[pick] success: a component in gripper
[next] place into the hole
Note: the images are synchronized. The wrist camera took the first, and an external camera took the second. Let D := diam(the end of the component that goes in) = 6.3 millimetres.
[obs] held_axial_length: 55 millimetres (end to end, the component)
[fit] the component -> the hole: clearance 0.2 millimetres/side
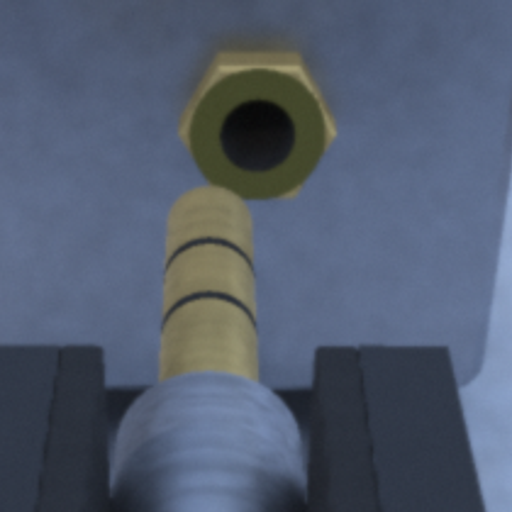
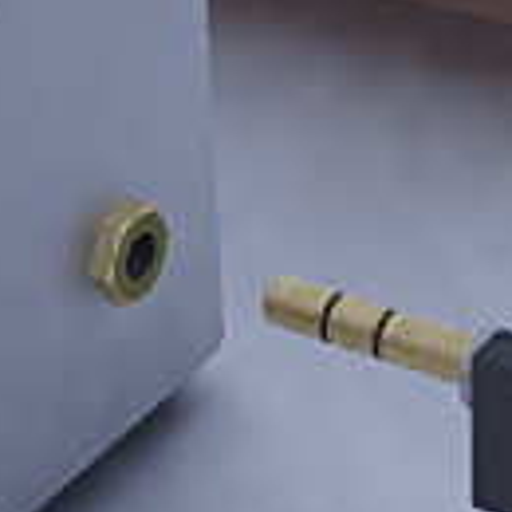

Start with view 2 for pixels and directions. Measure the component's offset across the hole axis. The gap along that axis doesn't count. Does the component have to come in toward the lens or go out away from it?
out
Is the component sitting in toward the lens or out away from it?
in
